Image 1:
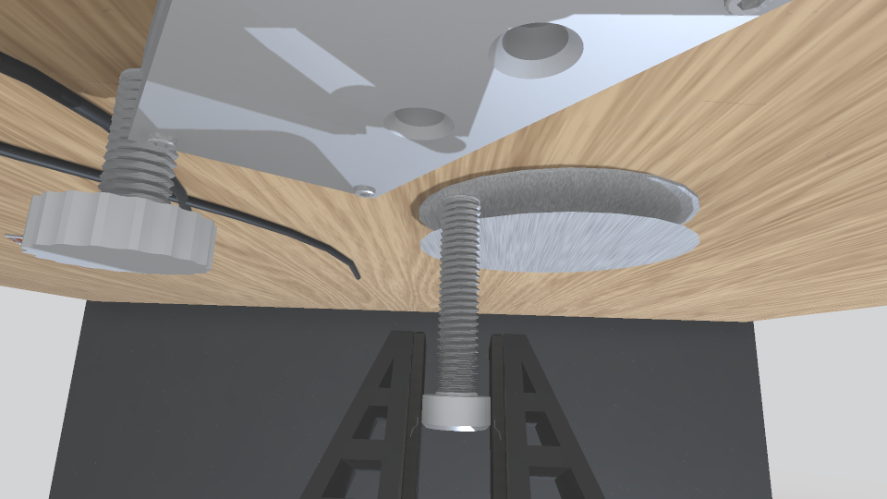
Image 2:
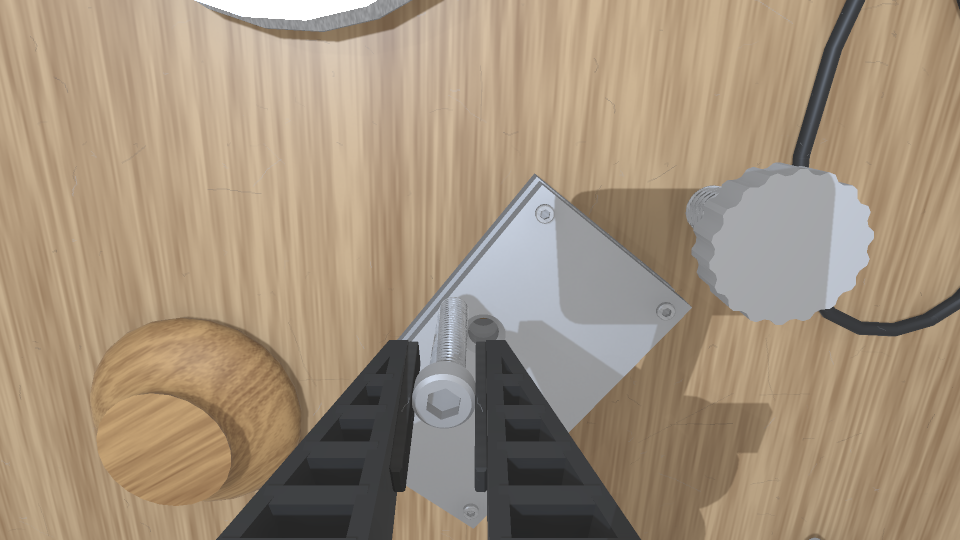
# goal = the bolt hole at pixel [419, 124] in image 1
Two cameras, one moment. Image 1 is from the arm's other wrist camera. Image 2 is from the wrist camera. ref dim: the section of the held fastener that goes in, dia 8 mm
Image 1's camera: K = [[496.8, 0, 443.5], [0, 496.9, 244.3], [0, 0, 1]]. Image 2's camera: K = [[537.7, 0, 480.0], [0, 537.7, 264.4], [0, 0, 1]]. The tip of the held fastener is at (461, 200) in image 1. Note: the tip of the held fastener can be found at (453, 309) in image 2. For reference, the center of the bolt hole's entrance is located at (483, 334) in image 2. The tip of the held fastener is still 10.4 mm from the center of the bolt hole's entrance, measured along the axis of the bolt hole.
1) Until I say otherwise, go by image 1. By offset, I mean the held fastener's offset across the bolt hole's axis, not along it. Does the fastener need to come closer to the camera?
Yes.
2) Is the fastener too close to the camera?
No.
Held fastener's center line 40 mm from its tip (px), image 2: (444, 395)
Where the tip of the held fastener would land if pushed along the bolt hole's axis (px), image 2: (455, 295)
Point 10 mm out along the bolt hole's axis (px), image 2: (483, 350)
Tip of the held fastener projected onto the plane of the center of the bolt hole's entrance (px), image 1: (462, 152)
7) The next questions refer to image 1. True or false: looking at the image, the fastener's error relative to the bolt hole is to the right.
True
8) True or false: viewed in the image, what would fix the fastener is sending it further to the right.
False
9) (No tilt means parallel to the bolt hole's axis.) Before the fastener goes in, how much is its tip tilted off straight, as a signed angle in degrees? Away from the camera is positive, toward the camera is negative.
+2.3°
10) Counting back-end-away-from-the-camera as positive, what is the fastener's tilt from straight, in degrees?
-2.3 degrees
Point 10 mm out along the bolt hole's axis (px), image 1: (416, 176)
